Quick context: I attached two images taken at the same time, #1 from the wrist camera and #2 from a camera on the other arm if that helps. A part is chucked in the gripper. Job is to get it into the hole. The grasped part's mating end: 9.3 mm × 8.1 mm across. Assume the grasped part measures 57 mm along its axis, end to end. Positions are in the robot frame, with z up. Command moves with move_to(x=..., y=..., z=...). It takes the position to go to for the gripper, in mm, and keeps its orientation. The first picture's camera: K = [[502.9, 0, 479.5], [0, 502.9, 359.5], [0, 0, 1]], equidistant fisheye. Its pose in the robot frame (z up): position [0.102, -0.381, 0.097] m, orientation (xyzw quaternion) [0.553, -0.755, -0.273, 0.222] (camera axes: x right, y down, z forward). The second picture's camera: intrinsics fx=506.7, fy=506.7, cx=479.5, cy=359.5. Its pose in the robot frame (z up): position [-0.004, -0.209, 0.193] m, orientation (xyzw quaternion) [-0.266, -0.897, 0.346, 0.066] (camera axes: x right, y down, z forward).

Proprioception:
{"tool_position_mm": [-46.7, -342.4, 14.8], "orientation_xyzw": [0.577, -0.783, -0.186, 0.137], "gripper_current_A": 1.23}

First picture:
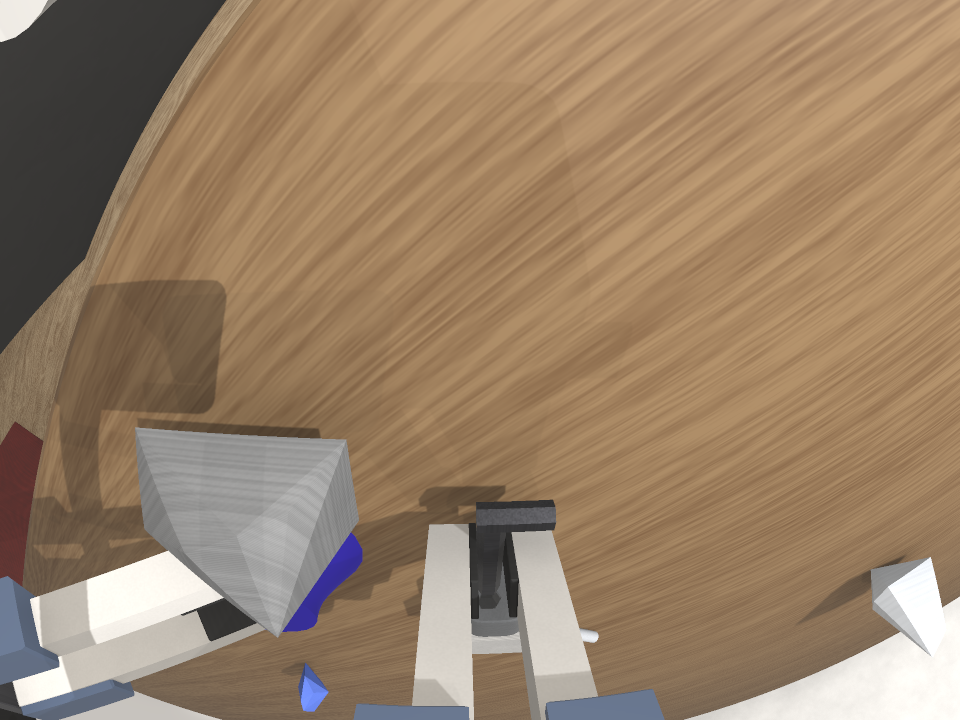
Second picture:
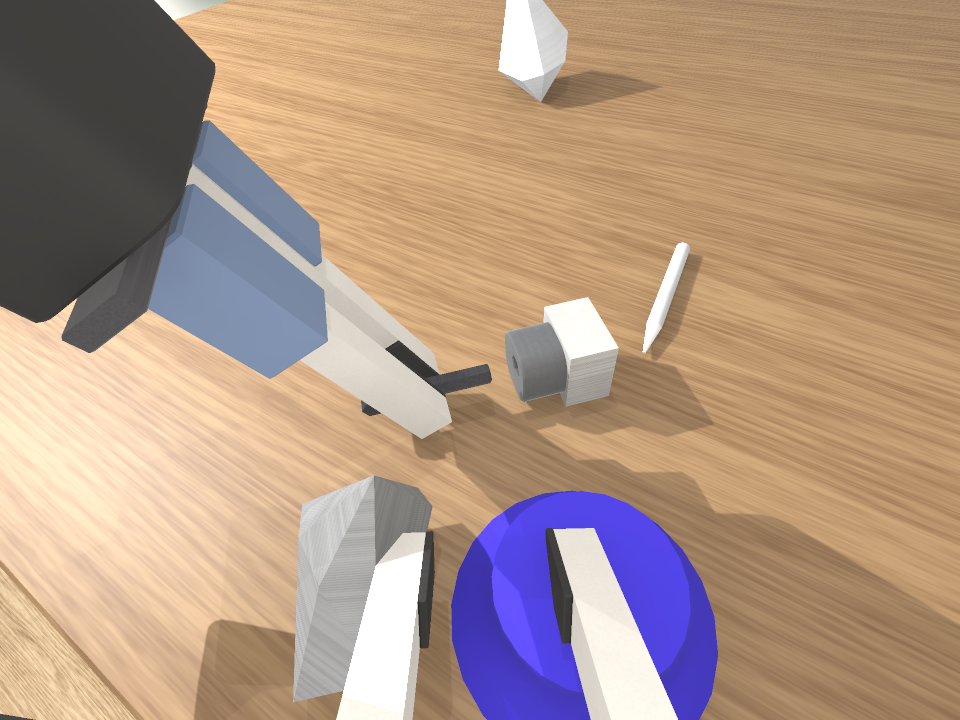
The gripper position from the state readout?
[-46.7, -342.4, 14.8]
